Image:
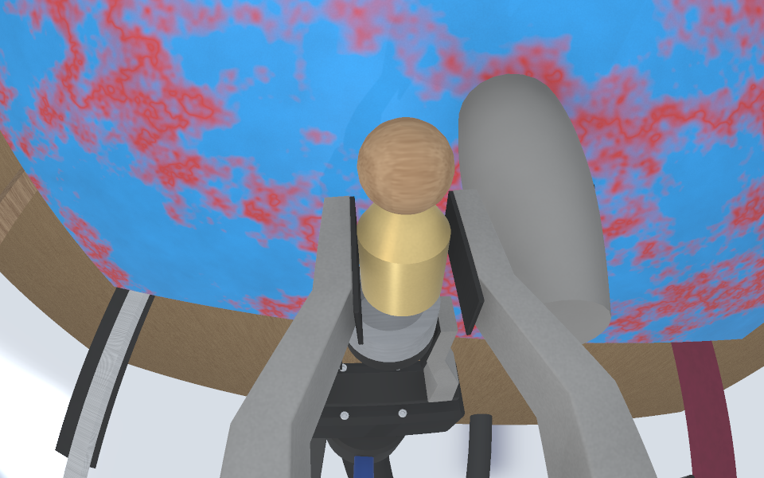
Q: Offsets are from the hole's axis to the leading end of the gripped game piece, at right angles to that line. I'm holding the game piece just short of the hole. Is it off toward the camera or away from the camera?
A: It's off toward the camera.
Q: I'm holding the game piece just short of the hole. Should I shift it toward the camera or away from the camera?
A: I should shift it away from the camera.
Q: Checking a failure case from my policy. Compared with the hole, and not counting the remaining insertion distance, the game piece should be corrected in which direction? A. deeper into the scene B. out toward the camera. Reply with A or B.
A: A
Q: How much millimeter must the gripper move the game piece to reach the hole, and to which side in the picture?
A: 4 mm to the left
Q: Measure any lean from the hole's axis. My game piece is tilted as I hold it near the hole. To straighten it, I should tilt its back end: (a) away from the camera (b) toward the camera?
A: b
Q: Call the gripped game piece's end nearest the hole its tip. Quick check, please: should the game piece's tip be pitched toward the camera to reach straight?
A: No
